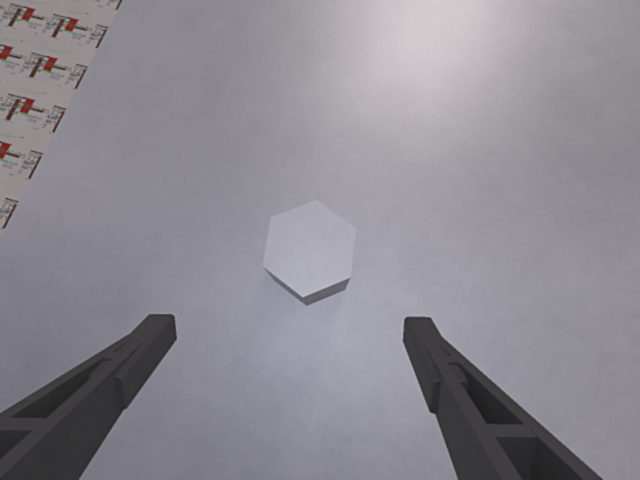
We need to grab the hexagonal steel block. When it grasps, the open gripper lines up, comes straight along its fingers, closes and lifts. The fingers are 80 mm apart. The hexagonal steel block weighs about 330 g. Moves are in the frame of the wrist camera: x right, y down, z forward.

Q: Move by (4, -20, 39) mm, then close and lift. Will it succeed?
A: Yes
